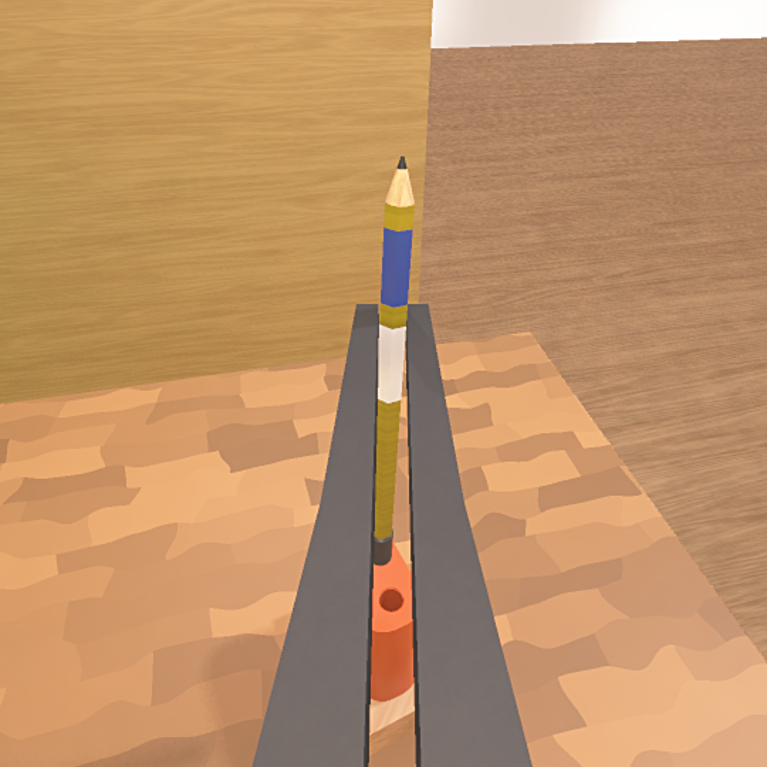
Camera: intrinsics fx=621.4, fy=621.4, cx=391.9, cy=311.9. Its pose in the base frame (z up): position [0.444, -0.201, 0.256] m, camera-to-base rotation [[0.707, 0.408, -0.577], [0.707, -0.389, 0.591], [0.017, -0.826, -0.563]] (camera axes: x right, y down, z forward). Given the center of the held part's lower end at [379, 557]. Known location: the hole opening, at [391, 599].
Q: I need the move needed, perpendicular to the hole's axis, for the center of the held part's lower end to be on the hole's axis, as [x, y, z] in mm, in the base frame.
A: [4.0, 1.6, 0.0]

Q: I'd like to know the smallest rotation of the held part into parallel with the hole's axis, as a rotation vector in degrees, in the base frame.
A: [4, 2, 0]

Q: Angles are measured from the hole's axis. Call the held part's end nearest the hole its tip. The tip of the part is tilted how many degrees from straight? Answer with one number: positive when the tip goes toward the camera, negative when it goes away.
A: +4°

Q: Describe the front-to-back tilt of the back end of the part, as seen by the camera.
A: Leaning away from the camera

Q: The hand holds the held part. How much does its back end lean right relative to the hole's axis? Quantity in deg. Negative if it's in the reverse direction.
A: 2

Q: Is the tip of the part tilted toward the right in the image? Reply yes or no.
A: no

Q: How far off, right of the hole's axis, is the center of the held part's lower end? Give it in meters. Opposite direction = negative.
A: -0.0039

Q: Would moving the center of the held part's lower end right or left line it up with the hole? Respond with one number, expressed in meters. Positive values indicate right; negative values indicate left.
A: 0.0039

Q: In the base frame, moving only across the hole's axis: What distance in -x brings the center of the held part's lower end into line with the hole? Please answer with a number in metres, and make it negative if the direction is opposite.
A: -0.0040

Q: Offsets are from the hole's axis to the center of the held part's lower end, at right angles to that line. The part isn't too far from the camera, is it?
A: Yes, it is.

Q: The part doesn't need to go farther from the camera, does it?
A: No, it doesn't.
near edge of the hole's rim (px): [391, 611]
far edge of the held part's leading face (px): [379, 550]
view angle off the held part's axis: 38°
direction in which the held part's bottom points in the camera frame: [-0.05, 0.87, 0.50]
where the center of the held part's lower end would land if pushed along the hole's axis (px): [379, 594]
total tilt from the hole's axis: 5°
